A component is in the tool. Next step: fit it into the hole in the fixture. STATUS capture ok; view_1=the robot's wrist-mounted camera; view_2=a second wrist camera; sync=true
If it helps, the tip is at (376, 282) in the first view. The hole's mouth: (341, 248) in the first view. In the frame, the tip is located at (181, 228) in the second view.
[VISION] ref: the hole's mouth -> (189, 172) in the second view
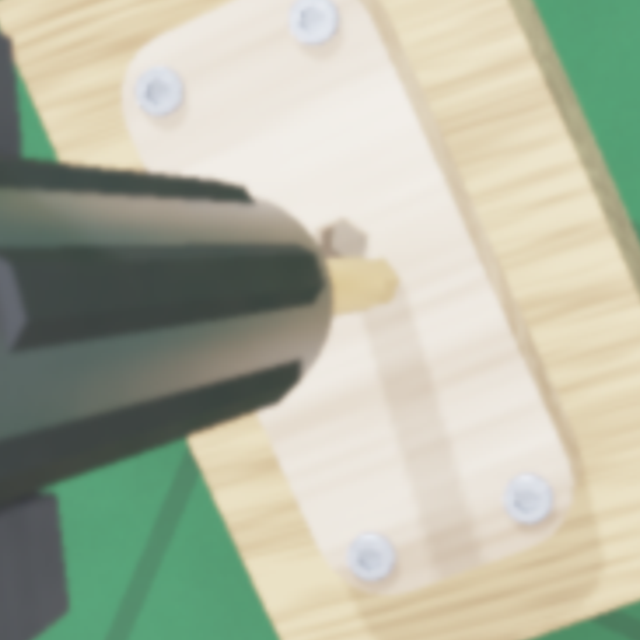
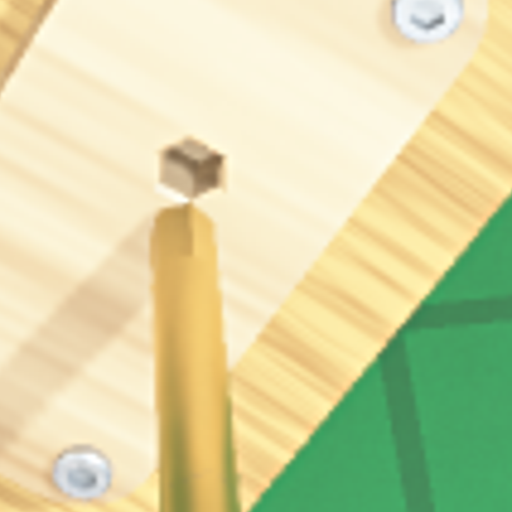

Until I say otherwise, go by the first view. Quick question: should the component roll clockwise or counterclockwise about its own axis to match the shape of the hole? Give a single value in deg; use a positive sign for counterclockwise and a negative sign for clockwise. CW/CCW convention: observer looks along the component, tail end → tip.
14
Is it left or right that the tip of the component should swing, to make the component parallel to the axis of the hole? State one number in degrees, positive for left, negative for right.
-1
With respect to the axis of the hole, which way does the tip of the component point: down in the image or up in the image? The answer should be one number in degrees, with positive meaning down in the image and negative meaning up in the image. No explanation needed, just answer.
10
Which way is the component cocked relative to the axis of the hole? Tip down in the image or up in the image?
Down
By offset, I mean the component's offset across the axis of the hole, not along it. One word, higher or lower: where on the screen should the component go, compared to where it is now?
higher
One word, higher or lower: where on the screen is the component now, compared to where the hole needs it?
lower
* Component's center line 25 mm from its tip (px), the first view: (325, 288)
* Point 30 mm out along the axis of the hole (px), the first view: (268, 305)
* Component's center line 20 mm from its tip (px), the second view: (189, 350)
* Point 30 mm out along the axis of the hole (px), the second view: (140, 387)
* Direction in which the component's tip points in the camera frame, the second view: [0.00, -0.57, 0.82]
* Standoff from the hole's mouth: 0.6 mm
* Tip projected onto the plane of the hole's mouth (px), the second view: (182, 225)
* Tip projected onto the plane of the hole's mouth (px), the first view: (377, 281)
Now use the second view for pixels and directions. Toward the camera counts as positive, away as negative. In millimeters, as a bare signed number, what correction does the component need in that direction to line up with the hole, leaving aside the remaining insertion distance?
5.2
